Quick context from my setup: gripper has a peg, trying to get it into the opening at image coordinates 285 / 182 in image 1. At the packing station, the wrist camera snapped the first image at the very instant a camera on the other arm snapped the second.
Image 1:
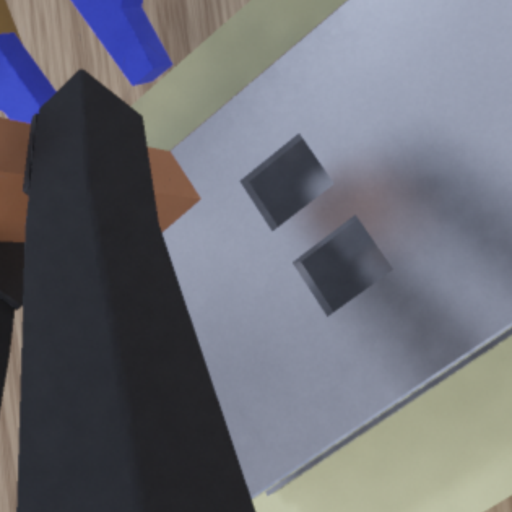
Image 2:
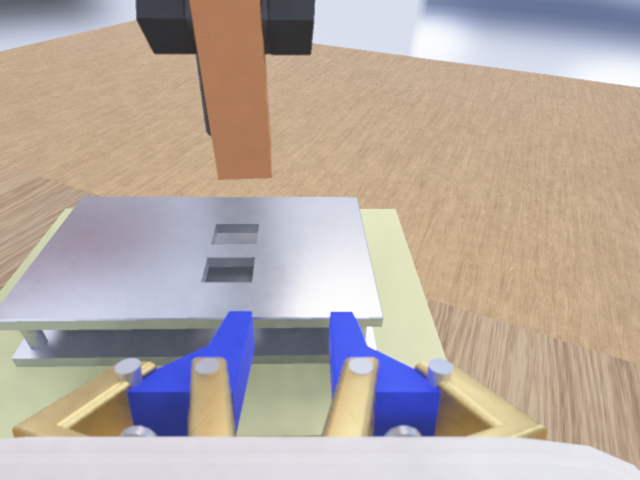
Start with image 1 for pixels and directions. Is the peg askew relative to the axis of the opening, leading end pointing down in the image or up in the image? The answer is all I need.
Down
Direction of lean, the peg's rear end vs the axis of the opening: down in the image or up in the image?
Up
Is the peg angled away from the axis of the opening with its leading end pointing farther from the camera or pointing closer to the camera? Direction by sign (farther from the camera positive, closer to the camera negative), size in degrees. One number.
0
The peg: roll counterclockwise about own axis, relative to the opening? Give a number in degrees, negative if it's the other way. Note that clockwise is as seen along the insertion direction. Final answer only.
+2
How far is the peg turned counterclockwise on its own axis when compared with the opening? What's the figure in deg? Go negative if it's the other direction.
+2
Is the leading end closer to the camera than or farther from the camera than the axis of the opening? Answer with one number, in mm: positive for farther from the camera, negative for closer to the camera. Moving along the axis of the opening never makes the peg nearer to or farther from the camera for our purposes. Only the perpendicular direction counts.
+6.9
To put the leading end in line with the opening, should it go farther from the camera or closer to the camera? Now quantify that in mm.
Closer, 6.9 mm
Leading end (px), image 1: (156, 200)
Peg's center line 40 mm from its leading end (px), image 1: (11, 181)
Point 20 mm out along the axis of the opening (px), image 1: (239, 178)
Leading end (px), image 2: (246, 169)
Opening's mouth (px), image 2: (228, 269)
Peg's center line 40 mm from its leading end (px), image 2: (227, 2)
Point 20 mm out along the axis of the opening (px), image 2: (222, 218)
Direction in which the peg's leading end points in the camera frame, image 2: [0.00, 0.78, 0.63]
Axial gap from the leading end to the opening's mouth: 36.7 mm
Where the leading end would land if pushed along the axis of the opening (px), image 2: (254, 270)
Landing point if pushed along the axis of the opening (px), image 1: (252, 204)
